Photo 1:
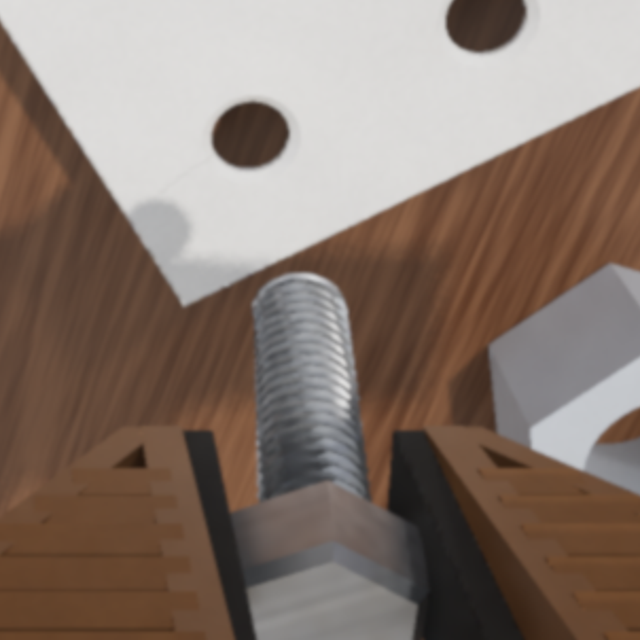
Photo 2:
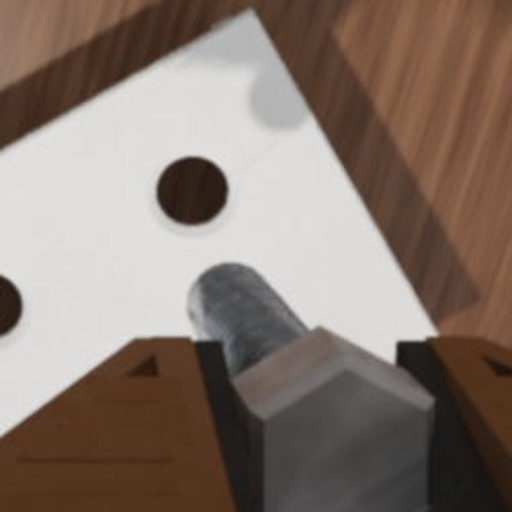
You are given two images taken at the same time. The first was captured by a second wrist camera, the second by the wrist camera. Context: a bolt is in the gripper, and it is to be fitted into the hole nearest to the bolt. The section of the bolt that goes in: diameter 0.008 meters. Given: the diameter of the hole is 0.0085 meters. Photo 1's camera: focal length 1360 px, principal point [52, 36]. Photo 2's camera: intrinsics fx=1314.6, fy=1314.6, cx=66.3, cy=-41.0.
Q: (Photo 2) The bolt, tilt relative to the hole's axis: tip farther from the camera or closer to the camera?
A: farther
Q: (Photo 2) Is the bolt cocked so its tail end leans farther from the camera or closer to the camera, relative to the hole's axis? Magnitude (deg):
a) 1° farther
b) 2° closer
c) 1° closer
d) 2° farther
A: b
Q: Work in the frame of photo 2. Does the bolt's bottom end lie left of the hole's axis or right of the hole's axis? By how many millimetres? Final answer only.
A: 0 mm
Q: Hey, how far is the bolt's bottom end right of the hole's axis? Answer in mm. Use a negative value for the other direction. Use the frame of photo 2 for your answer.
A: 0
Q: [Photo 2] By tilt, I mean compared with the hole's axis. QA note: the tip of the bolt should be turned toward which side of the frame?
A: Right
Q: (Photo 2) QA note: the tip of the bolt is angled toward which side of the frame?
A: Left
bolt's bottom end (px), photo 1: [299, 308]
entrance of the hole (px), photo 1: [251, 140]
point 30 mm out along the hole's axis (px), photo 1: [298, 299]
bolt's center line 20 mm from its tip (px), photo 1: [313, 483]
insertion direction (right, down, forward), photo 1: [0.00, -0.38, 0.92]
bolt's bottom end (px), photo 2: [227, 303]
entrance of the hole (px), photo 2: [193, 193]
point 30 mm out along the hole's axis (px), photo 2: [224, 298]
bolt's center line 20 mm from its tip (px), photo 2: [290, 388]
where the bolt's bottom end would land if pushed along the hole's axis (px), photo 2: [194, 193]
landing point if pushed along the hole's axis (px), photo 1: [250, 140]
